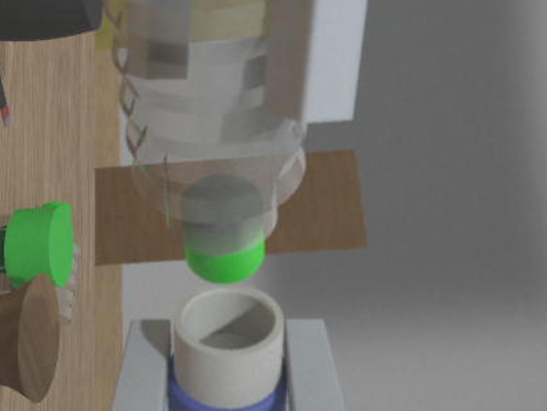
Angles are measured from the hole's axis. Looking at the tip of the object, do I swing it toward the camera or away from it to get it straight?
Toward
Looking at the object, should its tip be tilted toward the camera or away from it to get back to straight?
toward
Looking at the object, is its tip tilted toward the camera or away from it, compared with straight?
away
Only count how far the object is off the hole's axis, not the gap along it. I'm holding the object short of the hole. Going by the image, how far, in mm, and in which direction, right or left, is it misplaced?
1.1 mm, left
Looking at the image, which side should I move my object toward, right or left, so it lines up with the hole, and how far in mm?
Right, 1.1 mm
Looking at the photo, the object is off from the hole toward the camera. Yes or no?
No
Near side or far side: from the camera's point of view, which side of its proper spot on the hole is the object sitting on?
Far side
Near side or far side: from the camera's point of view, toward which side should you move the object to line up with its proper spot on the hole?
Near side
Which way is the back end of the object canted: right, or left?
It's canted left.
